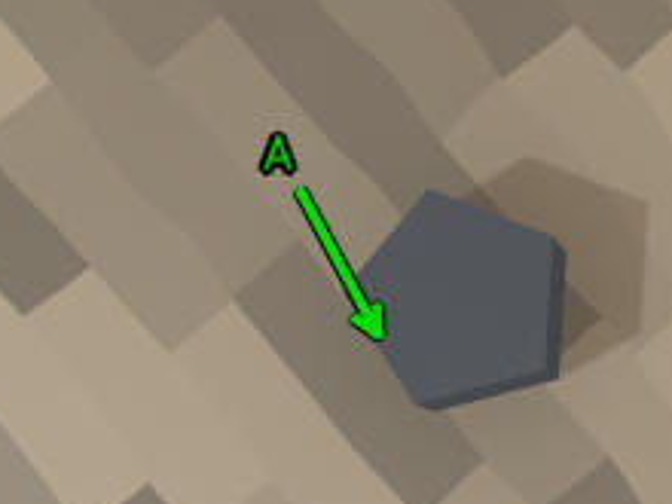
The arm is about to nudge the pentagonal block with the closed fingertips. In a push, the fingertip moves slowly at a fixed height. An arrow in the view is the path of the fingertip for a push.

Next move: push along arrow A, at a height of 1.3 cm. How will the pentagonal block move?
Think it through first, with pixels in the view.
The push goes from [300, 191] to [377, 334].
In the view, it goes mostly down.
The center of mass is at [465, 304].
The push's line passes left of the center of mass.
Pushing down, left of the center of mass, turns it counterclockwise.
Answer: It slides, and turns counterclockwise by about 40° (seen from above).
